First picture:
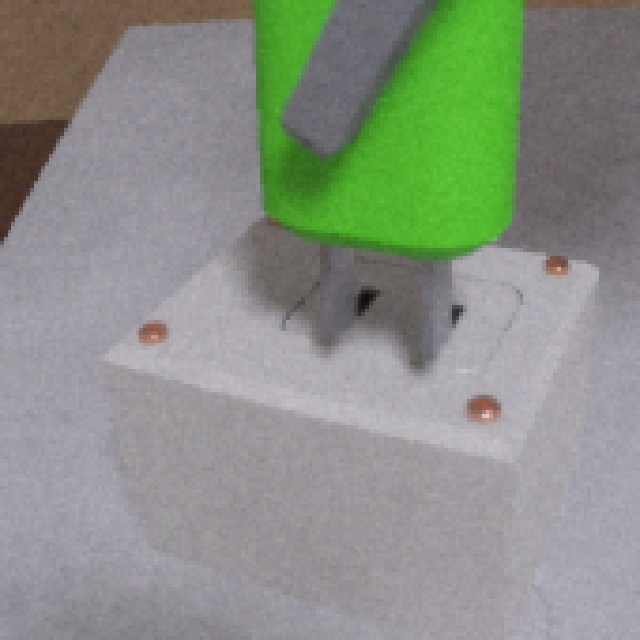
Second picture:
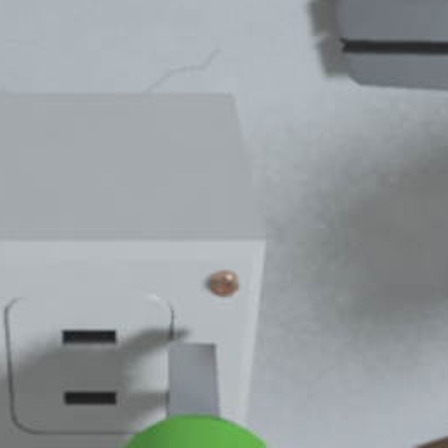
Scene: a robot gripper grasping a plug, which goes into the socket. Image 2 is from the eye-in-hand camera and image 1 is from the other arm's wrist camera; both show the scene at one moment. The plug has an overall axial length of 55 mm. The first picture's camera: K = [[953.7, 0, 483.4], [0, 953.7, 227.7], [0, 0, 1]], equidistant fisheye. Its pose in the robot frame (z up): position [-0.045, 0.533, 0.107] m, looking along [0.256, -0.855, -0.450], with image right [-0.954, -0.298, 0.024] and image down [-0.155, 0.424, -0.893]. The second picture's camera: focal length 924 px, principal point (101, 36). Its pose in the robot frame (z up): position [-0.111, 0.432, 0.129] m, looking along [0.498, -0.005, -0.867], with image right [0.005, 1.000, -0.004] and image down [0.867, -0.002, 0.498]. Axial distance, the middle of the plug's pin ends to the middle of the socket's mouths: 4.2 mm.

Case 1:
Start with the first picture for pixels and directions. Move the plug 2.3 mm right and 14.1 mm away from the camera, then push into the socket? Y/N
No. Tilt the plug's back end 3° toward the camera, pivoting on its tip. Then make that move, and push it straight in.
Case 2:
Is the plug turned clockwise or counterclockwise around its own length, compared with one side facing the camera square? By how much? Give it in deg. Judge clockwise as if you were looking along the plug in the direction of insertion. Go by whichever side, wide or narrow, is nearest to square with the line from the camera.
23° clockwise
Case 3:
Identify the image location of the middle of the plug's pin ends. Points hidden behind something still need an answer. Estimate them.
(387, 341)
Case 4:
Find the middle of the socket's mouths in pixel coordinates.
(404, 310)
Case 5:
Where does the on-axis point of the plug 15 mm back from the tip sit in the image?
(386, 229)
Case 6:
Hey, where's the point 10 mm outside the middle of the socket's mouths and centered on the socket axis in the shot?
(403, 245)
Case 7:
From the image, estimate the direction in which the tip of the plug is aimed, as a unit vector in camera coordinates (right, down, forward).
[-0.03, 0.91, 0.41]
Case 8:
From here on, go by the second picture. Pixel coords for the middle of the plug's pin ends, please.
(189, 376)
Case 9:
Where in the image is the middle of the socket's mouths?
(89, 368)
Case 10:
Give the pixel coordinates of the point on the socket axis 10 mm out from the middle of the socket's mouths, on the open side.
(88, 428)
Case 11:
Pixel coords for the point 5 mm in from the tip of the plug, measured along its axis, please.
(190, 407)
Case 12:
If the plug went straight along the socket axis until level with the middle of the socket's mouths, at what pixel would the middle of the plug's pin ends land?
(187, 352)
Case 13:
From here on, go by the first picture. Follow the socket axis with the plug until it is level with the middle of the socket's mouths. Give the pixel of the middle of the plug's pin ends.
(388, 370)
